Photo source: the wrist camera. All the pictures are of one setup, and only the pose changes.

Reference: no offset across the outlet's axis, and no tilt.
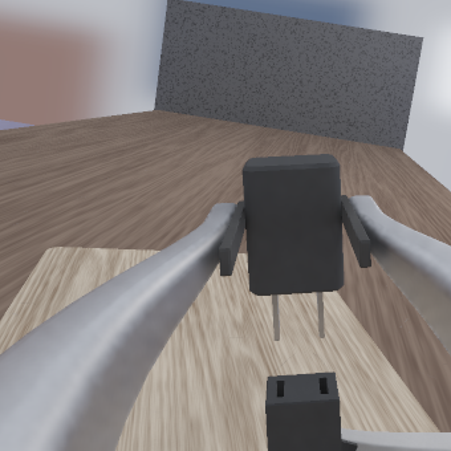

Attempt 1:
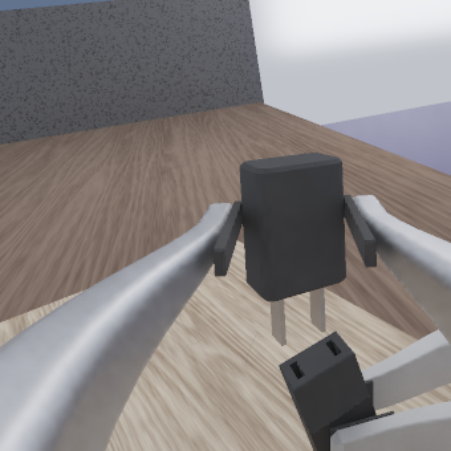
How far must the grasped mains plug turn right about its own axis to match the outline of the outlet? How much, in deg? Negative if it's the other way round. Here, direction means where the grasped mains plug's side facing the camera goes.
-6.5
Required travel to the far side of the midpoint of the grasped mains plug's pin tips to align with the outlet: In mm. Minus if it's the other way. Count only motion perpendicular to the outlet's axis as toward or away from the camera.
3.6
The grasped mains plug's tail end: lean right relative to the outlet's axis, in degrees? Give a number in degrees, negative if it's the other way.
17.0
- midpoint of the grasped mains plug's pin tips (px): [299, 334]
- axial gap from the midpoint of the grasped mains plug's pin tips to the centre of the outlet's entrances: 12.8 mm

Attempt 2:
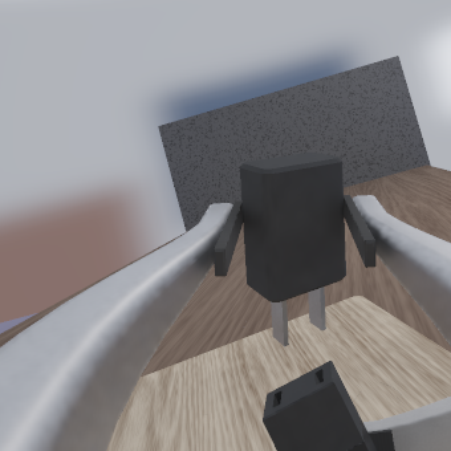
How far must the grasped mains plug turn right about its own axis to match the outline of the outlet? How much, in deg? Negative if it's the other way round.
-31.6
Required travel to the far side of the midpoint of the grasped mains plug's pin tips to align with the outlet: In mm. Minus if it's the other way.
-6.0
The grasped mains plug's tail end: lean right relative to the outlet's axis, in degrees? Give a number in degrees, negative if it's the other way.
21.6
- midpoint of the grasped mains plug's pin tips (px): [299, 334]
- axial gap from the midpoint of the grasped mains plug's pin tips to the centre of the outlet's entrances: 10.1 mm

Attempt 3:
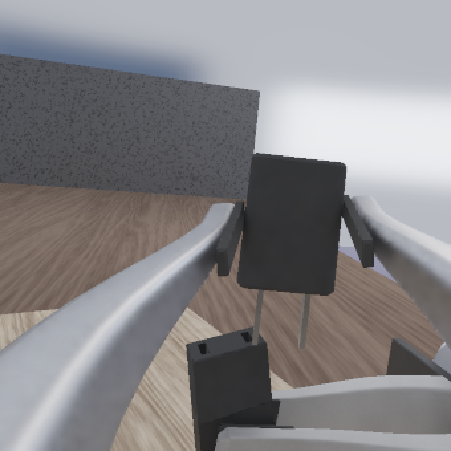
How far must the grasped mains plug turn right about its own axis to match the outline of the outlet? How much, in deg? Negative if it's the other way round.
18.5
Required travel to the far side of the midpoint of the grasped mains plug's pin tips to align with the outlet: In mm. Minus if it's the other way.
9.9
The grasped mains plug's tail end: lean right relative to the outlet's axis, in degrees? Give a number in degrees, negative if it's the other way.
12.2
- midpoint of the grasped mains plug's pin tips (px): [278, 343]
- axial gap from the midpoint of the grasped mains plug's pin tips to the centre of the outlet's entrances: 1.7 mm

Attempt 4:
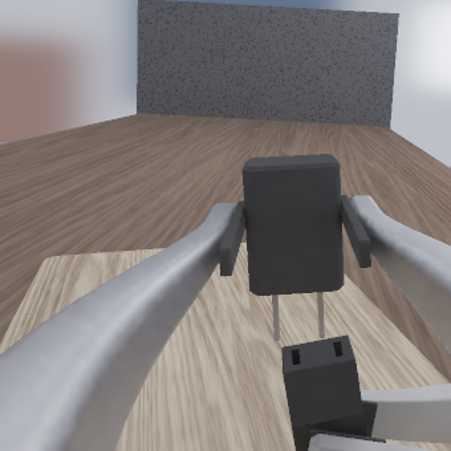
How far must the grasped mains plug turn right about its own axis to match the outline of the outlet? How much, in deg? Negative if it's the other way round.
2.3
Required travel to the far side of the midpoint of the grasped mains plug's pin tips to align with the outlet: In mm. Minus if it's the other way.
1.3
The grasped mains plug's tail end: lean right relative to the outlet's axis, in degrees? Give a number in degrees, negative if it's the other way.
5.9
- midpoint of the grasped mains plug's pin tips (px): [299, 334]
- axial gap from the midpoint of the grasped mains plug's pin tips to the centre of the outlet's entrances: 7.6 mm

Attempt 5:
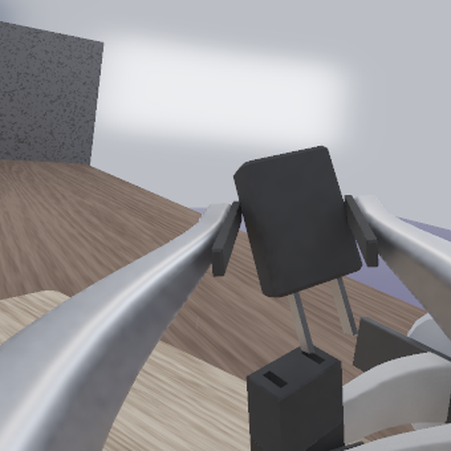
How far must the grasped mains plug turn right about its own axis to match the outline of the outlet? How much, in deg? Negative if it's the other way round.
19.7
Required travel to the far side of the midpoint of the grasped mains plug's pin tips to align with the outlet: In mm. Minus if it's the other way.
-4.6
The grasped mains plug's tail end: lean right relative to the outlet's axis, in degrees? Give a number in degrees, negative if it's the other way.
-13.4
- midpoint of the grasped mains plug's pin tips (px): [330, 343]
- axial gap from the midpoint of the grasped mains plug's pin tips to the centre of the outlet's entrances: 3.2 mm

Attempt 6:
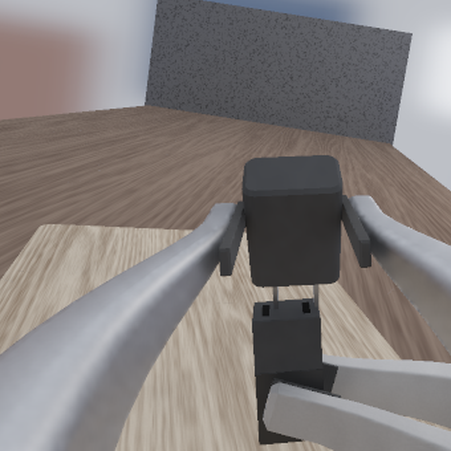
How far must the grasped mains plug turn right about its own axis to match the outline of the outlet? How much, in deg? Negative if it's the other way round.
1.1
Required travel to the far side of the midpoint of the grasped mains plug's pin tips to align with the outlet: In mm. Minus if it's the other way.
-2.3
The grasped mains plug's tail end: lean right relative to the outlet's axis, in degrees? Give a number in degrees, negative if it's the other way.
0.3
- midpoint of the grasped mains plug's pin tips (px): [296, 300]
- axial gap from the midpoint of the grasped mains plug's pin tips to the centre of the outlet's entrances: 1.4 mm

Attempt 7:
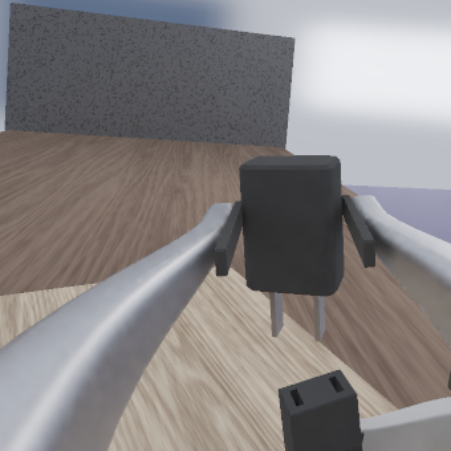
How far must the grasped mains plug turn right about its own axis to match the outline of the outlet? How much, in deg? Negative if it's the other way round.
33.5
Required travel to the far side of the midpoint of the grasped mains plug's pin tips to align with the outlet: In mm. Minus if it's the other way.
3.0
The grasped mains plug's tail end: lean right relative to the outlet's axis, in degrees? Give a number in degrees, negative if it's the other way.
3.3
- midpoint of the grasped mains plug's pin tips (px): [298, 334]
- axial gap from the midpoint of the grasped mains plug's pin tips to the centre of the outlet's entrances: 20.5 mm
